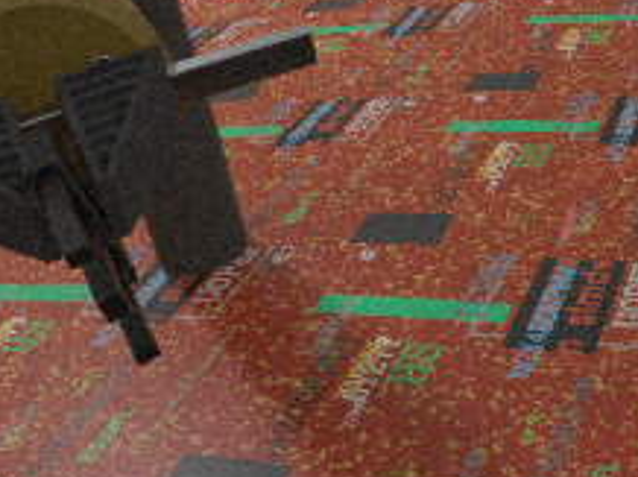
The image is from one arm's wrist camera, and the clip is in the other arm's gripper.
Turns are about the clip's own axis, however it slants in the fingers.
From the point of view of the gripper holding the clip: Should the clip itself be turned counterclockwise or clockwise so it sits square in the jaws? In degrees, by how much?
counterclockwise, 14 degrees

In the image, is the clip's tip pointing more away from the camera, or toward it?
toward
